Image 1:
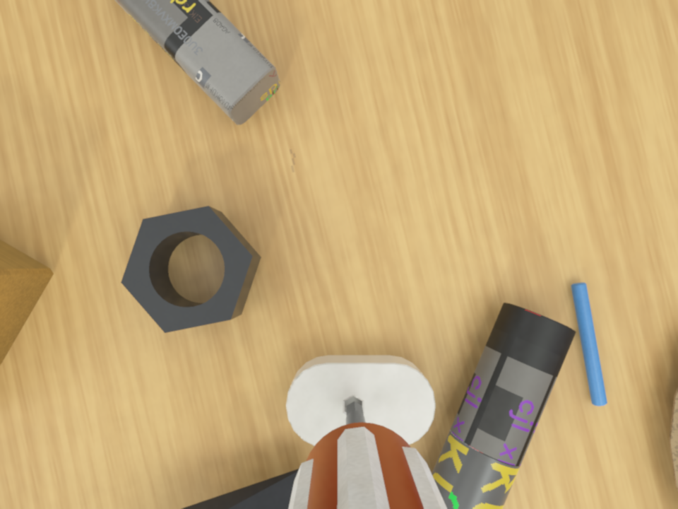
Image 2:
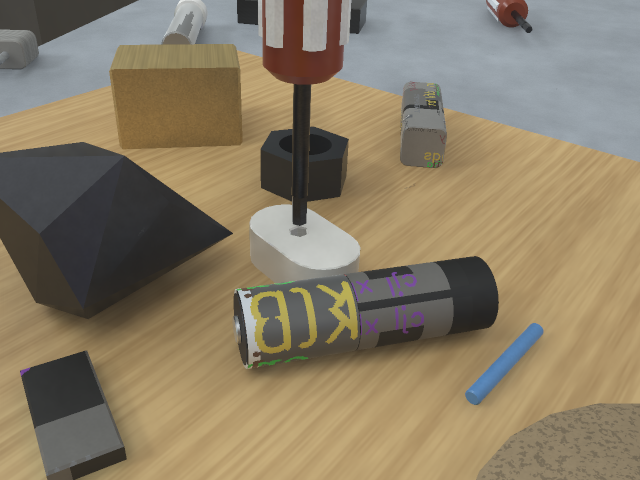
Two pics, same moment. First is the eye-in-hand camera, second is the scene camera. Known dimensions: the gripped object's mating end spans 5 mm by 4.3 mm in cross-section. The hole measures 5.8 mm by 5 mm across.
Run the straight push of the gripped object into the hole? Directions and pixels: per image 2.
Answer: Yes. It's lined up and straight, so push it straight in.
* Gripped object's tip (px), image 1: x=354, y=410
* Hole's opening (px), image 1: x=353, y=406
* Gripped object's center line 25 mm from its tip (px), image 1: x=357, y=438
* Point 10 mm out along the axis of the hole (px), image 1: x=354, y=416
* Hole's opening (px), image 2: x=298, y=231
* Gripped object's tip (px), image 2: x=299, y=222
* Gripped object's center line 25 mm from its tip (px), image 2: x=300, y=149
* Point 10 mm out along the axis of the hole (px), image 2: x=299, y=203
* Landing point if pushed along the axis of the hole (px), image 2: x=298, y=231
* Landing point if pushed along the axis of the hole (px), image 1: x=353, y=406
